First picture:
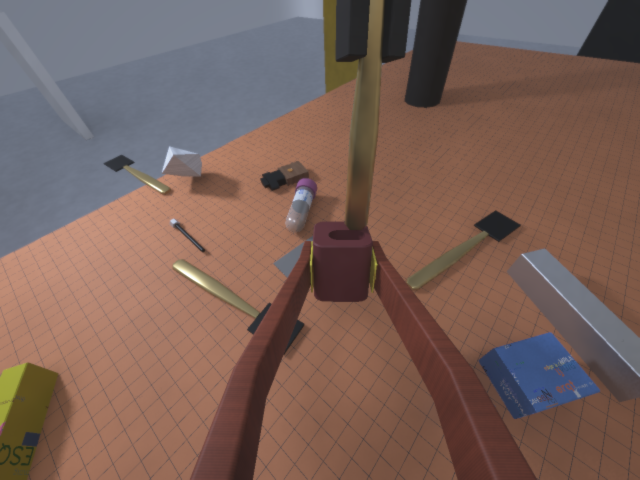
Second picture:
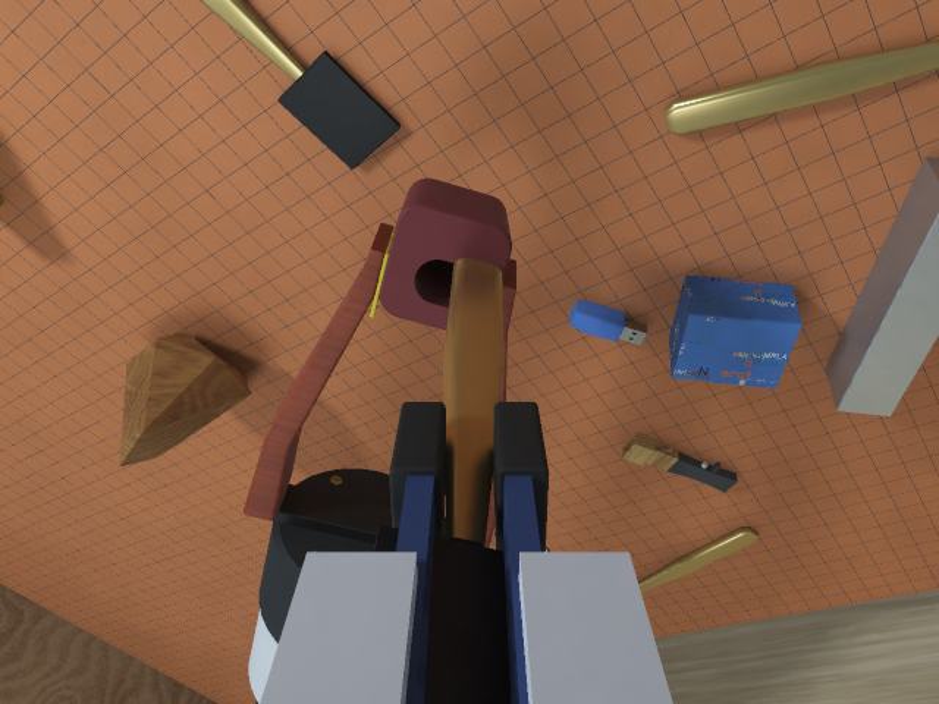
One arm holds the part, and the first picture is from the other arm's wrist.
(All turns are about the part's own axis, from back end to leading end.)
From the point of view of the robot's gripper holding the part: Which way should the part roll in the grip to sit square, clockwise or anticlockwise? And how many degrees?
anticlockwise, 15.0 deg

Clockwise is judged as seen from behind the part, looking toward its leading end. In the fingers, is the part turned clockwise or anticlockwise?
clockwise
